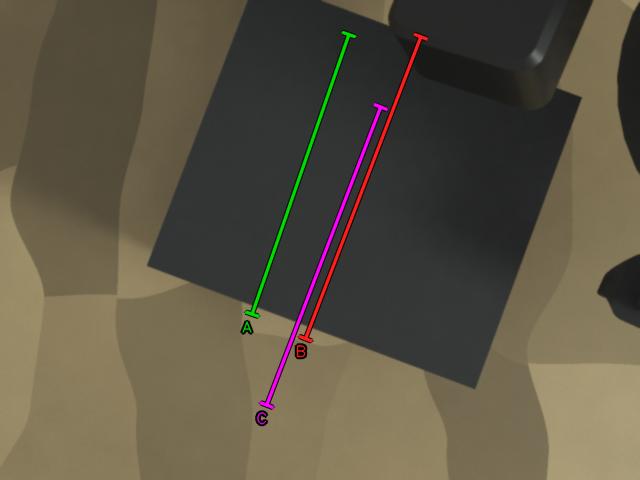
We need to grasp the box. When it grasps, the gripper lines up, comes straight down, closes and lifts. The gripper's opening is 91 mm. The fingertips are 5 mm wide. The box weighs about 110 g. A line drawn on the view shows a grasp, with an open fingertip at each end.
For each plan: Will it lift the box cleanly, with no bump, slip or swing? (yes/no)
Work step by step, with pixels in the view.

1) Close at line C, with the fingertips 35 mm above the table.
Open fingertips: (266, 405) and (380, 107)
Way in: a finger hits the box at (395, 89).
Answer: no
